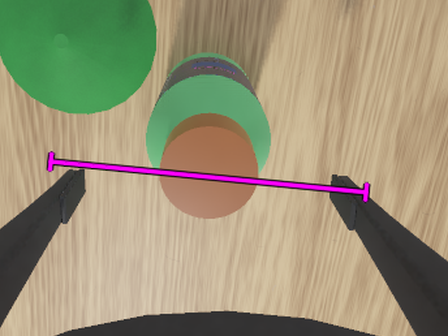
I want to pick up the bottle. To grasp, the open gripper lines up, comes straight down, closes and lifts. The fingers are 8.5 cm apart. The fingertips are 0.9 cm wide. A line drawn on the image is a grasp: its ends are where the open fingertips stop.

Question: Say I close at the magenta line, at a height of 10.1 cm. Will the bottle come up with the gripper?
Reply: No.
